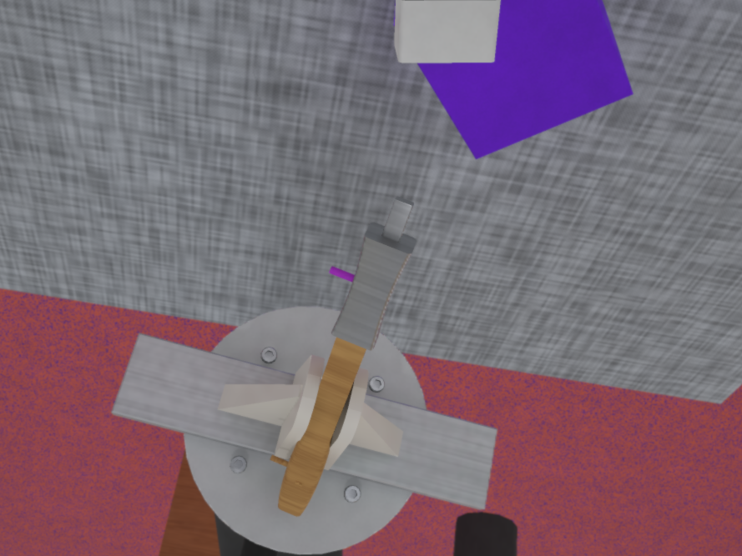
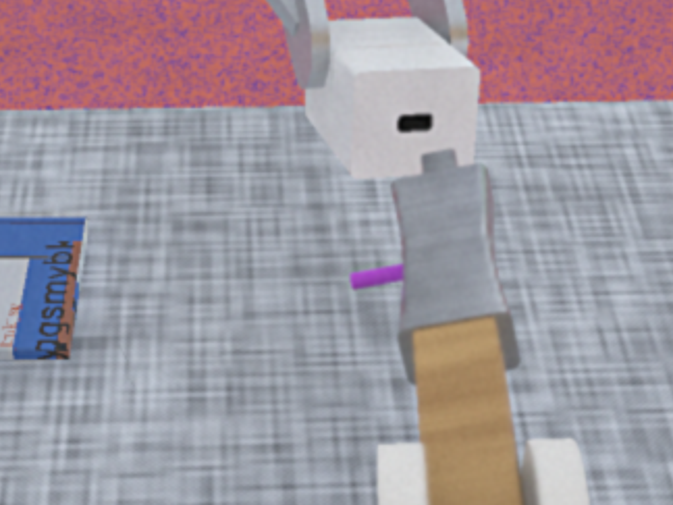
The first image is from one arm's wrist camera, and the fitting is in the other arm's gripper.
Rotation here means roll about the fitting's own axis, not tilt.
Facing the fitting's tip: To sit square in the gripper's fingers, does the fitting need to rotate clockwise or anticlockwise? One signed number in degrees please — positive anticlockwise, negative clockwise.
10.1

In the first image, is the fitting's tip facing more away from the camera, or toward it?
Toward
